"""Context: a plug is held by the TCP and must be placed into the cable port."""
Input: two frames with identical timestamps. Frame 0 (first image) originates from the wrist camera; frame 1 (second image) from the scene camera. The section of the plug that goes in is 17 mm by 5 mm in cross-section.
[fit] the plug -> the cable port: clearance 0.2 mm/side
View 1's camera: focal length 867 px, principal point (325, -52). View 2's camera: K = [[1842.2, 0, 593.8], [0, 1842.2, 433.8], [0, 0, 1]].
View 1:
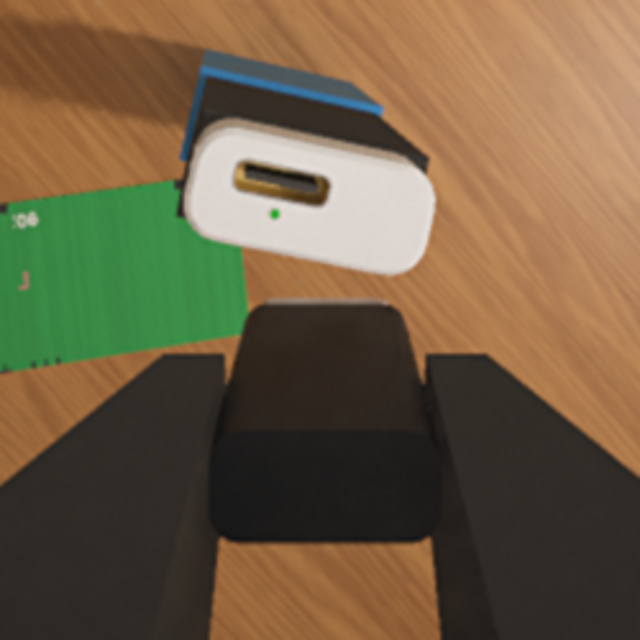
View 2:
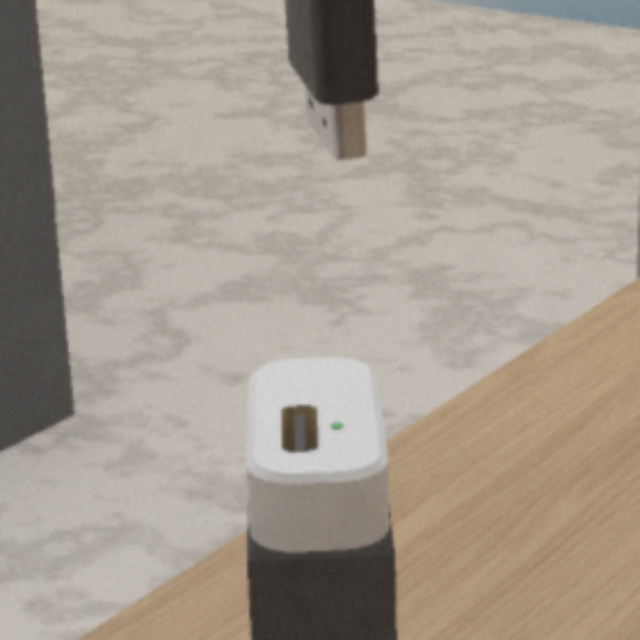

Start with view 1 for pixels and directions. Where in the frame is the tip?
(325, 317)
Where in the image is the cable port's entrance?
(282, 183)
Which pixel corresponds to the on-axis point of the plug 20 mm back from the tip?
(325, 377)
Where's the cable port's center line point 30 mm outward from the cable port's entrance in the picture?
(296, 229)
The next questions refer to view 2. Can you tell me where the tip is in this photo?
(336, 137)
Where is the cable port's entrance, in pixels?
(299, 428)
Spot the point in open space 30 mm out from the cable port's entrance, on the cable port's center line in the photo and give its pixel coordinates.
(291, 238)
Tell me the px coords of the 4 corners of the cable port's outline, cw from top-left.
(281, 405), (317, 404), (319, 451), (281, 453)
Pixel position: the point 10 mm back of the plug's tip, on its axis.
(332, 71)
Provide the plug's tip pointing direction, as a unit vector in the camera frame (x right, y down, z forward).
[-0.02, 0.85, 0.53]
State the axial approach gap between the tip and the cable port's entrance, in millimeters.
43.6
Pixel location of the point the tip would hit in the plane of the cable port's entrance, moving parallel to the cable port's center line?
(345, 415)
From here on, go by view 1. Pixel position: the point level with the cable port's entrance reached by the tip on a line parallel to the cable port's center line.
(296, 226)
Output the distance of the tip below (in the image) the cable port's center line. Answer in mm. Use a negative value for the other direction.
7.8
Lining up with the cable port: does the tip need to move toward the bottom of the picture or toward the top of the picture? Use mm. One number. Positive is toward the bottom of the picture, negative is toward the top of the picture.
-7.8
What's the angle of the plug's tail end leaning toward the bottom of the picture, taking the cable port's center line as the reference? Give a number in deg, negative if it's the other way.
-3
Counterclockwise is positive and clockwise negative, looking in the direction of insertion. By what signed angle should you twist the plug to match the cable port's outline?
-13°
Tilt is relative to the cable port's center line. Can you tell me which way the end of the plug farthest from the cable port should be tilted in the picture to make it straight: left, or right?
Right
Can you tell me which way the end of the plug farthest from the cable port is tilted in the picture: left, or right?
Left
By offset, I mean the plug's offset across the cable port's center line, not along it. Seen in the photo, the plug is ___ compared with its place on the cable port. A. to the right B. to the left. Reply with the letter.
A
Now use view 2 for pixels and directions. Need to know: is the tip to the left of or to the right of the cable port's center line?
Right
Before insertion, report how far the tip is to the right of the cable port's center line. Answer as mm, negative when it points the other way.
6.9
